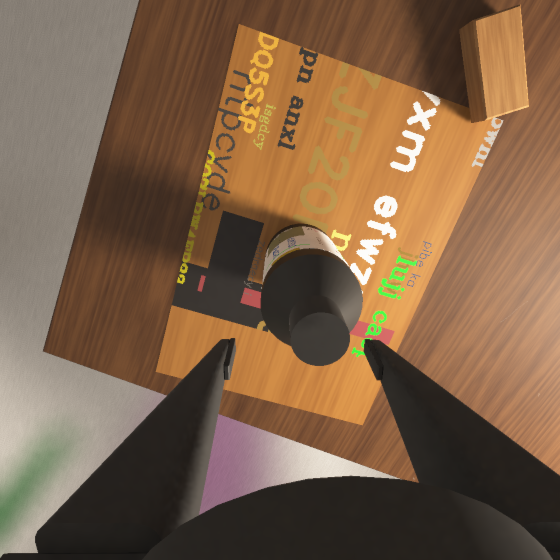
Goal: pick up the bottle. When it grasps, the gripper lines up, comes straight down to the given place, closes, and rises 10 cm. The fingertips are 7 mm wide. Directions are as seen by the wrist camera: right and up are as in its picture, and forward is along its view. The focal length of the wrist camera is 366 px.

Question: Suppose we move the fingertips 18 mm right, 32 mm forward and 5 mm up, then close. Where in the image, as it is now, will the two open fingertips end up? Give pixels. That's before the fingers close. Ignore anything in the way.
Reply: [277, 323] and [383, 324]

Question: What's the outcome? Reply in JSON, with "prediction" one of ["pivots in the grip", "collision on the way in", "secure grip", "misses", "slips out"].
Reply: {"prediction": "secure grip"}
